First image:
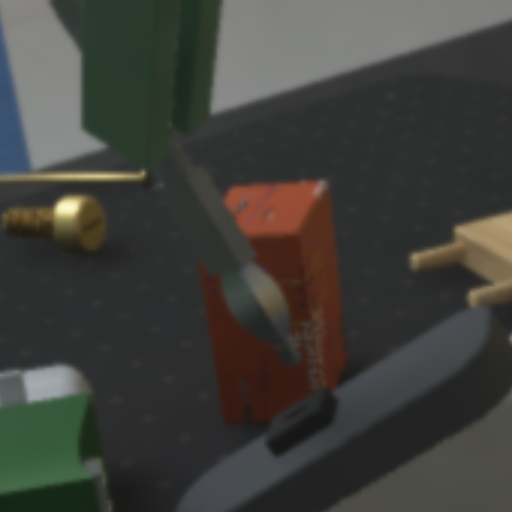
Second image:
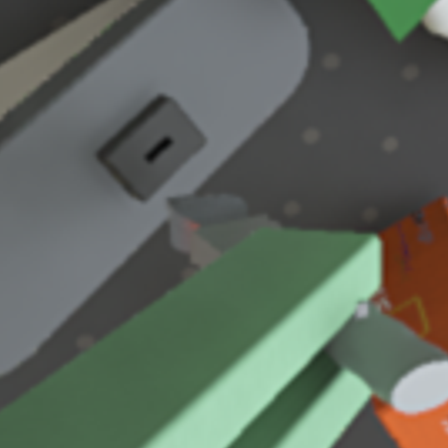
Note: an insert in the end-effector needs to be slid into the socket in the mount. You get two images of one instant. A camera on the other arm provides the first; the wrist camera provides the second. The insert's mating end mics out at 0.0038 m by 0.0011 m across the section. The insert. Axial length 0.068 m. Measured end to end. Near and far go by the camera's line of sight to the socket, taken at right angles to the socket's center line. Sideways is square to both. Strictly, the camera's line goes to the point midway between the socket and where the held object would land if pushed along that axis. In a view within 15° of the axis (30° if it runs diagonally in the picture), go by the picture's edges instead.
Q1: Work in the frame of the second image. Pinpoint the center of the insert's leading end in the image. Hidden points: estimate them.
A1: (177, 199)
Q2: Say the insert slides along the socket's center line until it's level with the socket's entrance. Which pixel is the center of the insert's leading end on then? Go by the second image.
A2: (157, 191)
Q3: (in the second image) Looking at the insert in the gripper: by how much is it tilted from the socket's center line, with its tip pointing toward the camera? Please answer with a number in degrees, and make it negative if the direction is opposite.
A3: -5.3
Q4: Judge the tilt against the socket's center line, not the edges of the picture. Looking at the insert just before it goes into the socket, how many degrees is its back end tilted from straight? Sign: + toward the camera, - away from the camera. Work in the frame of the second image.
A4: +5.3°
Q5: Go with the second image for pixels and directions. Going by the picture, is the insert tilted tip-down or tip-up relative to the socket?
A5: tip-up
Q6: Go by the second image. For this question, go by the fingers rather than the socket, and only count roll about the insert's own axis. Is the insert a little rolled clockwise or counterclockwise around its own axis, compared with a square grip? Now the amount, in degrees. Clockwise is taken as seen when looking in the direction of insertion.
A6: Can't tell exactly from this view: somewhere between 25.0° clockwise and 7.0° counterclockwise. I'd look again from closer, or from another side.
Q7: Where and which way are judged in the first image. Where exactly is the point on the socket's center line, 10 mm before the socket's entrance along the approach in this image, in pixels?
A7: (258, 367)
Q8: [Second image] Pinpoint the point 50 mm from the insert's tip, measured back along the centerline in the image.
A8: (337, 318)
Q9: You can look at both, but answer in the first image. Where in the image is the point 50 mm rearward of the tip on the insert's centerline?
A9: (129, 98)
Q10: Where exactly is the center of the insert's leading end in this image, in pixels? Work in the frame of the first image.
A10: (294, 363)
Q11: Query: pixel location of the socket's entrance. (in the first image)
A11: (294, 413)
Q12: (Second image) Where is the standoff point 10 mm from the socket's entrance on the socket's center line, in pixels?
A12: (191, 160)
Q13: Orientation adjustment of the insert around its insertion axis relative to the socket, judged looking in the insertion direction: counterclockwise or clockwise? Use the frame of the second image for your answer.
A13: counterclockwise
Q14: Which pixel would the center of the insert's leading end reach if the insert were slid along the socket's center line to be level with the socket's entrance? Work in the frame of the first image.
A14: (315, 390)
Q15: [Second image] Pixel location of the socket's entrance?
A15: (158, 149)
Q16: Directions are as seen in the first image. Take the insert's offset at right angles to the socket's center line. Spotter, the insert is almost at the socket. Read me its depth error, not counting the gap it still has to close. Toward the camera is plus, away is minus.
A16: -2.9 mm
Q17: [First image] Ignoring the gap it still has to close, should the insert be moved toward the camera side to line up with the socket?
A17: Yes
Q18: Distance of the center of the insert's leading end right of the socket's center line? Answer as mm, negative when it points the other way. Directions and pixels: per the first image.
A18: +5.0
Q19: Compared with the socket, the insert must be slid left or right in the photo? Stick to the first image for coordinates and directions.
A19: Left
